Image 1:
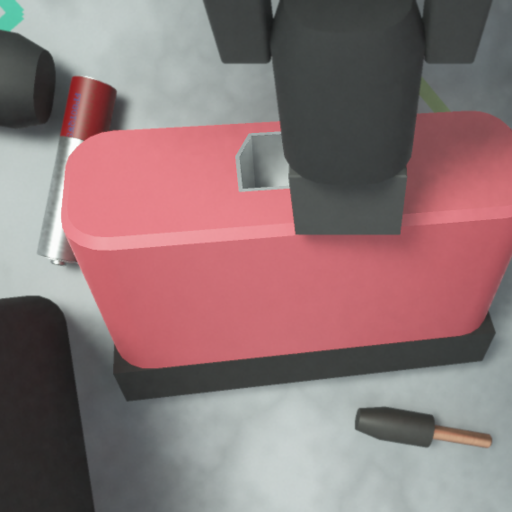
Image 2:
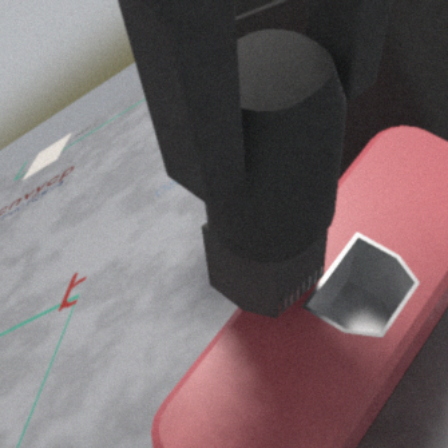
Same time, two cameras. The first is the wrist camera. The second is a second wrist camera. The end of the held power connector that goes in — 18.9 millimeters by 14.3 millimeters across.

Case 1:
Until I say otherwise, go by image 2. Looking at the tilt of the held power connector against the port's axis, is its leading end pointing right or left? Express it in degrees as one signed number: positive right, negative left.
2.2
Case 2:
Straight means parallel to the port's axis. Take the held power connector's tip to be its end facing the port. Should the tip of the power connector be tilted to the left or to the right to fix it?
The tip should be tilted to the left.
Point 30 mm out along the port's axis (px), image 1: (286, 18)
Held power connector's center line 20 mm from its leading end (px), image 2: (271, 198)
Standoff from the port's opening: 2.5 mm
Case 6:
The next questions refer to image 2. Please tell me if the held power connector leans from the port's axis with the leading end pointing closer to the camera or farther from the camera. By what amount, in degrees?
6.0 degrees closer
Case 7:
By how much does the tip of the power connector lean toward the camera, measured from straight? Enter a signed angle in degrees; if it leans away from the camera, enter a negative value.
6.0°
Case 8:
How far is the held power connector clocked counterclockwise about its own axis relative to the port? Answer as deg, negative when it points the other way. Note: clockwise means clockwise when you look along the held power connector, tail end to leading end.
-9.1
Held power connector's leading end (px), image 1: (347, 203)
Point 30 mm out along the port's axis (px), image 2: (395, 182)
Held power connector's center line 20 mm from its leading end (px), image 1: (347, 124)
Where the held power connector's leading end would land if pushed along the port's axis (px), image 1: (346, 213)
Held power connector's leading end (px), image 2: (272, 277)
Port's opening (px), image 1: (288, 158)
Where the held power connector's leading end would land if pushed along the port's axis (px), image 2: (271, 284)
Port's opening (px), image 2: (365, 288)
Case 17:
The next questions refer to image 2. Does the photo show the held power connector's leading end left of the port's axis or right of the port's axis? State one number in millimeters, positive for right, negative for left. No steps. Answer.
-17.9
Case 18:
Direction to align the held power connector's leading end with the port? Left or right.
Right
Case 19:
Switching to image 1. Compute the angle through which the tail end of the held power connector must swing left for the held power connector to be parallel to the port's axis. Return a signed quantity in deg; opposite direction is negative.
-3.7
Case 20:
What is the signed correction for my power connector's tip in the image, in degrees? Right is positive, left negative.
-3.7°
